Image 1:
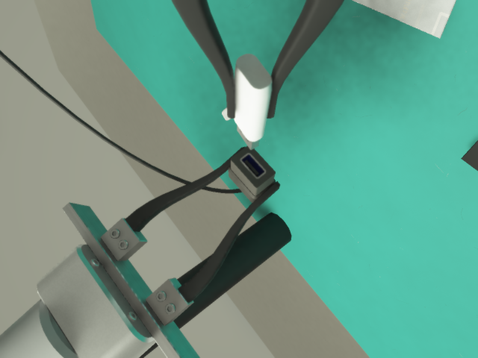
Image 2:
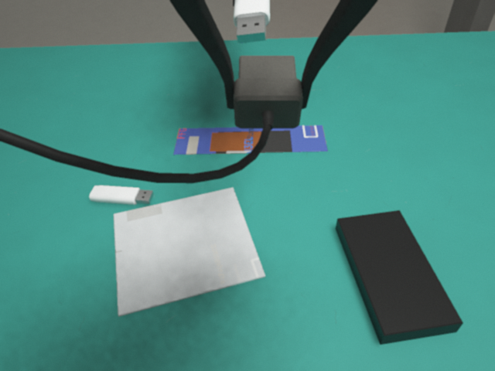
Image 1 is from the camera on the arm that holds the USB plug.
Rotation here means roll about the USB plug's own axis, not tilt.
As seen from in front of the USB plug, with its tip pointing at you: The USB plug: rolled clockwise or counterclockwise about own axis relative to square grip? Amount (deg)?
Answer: Clockwise, 32 degrees
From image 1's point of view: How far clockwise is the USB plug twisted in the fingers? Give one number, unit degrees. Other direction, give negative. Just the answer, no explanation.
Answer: -32
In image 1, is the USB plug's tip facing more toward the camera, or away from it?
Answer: Away
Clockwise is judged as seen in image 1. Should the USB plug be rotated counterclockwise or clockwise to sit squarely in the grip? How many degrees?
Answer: Clockwise, 32 degrees
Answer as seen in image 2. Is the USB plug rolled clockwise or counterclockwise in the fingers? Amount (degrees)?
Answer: Clockwise, 32 degrees
